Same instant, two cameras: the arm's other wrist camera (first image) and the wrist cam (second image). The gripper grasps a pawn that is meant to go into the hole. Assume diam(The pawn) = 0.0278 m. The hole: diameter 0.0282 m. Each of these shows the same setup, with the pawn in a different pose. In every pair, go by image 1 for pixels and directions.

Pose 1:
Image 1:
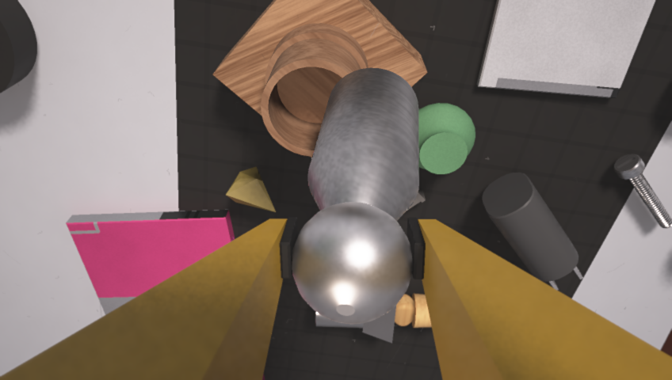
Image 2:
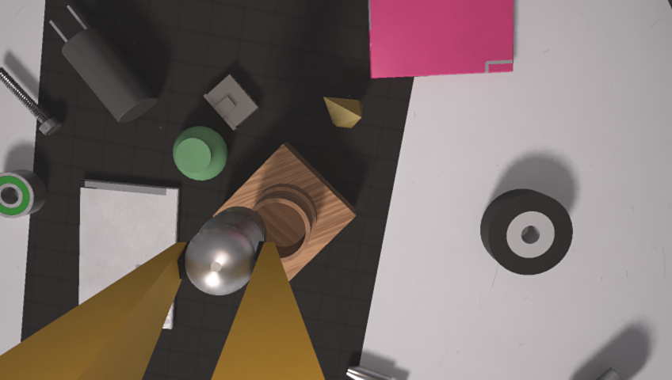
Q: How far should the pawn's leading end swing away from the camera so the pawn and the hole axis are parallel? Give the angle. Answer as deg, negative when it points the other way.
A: 6.5

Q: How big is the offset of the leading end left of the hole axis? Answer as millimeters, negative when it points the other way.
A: -19

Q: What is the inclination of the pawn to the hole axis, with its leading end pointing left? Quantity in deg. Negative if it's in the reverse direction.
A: -5.4

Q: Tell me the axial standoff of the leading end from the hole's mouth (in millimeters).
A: 2

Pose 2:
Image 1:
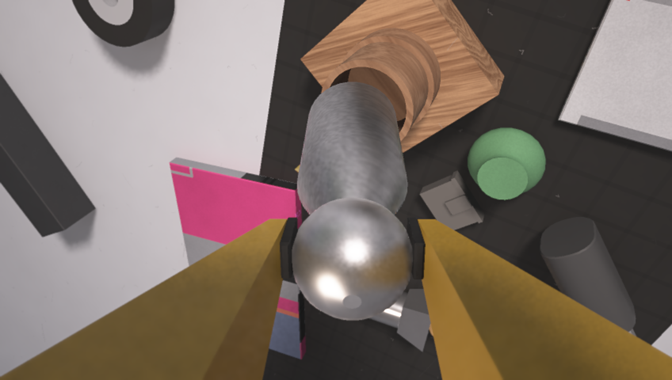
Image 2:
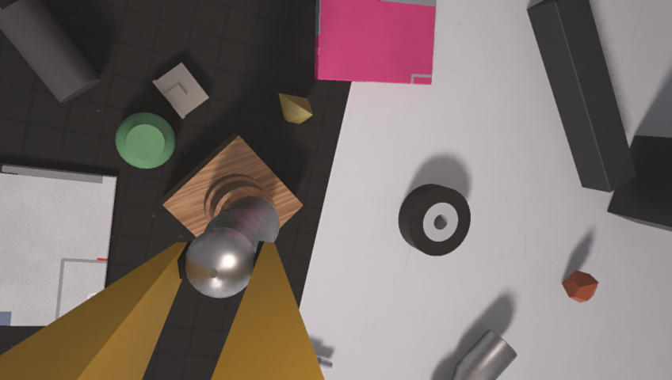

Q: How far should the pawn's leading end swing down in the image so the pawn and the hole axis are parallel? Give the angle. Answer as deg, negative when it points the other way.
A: 1.1

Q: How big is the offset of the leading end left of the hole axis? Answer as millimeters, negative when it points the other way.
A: 0

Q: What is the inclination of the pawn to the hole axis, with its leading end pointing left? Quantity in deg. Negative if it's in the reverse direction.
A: 19.8

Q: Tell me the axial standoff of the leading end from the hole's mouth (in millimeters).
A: 13

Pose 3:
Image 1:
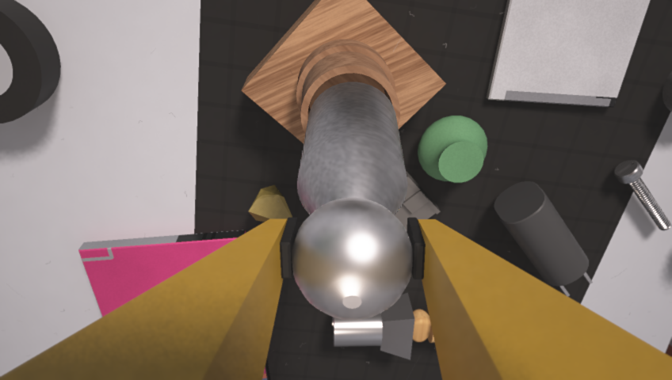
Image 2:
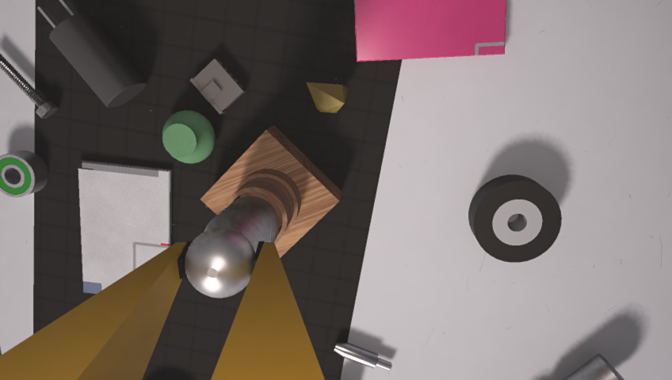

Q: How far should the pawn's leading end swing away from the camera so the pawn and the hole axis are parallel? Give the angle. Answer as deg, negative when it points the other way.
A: 5.0

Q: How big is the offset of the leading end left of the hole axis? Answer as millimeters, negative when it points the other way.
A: 0

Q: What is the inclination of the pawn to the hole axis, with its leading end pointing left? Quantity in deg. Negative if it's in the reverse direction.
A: -5.3

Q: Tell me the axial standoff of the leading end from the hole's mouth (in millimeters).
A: 8

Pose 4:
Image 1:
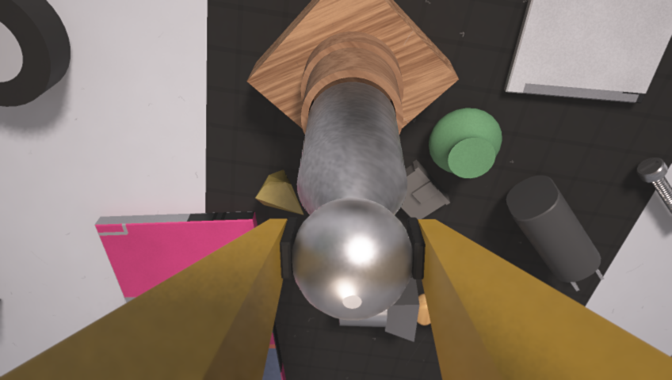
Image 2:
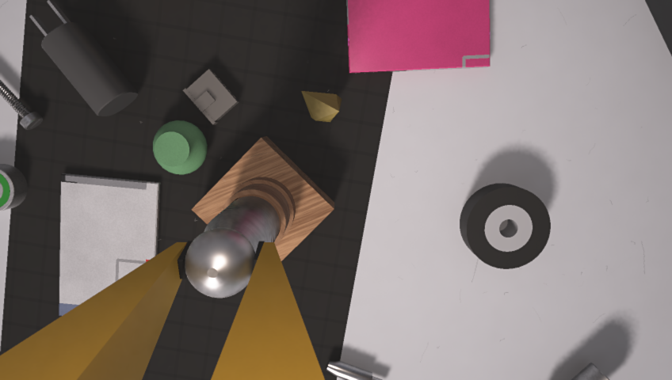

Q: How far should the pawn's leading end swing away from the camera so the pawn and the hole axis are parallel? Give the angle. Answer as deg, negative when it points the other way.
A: 0.0

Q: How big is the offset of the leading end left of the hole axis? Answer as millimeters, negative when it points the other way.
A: 0

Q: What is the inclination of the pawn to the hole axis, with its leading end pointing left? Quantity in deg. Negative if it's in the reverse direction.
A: 0.0

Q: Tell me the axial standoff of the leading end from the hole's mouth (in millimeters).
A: 3

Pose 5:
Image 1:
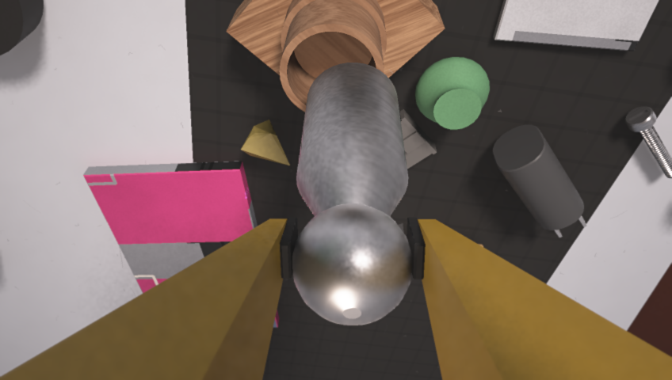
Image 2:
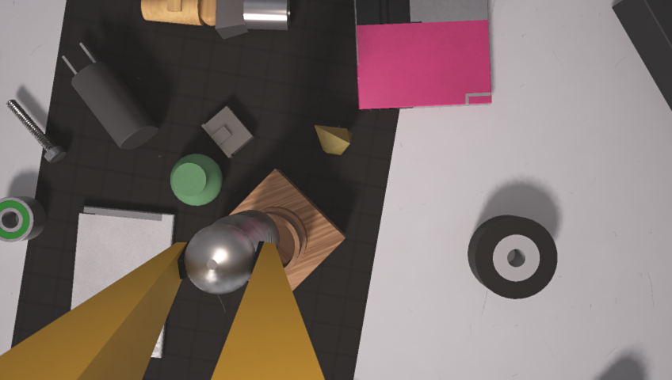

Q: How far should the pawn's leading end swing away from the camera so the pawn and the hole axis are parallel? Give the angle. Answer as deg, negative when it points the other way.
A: 0.0

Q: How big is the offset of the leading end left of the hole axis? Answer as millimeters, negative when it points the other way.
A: -7

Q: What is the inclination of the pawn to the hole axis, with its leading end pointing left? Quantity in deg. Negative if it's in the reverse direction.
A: 0.0

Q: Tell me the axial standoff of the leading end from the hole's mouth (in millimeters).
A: 9

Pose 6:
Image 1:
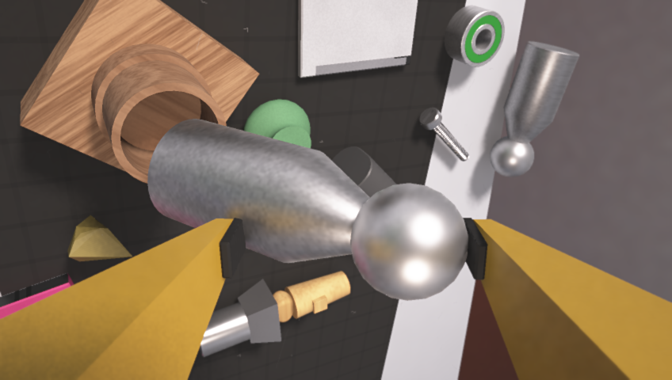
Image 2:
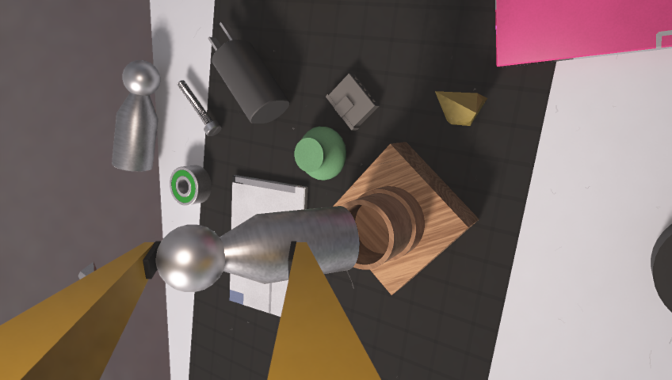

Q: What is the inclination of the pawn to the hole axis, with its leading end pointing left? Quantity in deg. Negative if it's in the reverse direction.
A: 31.0

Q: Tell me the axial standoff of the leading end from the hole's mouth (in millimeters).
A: 17
